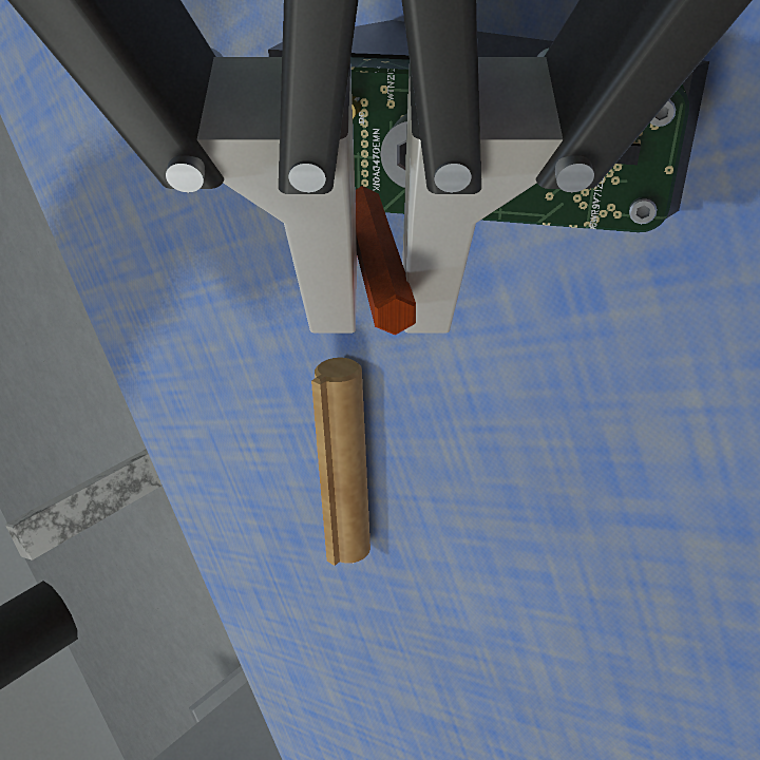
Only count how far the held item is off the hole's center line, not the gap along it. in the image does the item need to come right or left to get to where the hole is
right
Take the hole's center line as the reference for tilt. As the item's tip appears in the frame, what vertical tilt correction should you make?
Tip tilted down
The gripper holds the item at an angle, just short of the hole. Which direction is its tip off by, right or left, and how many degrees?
Left, 21 degrees
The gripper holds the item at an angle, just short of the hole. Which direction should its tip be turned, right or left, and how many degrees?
Right, 21 degrees
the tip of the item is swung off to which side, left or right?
left
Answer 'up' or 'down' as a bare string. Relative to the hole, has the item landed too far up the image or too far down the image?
down
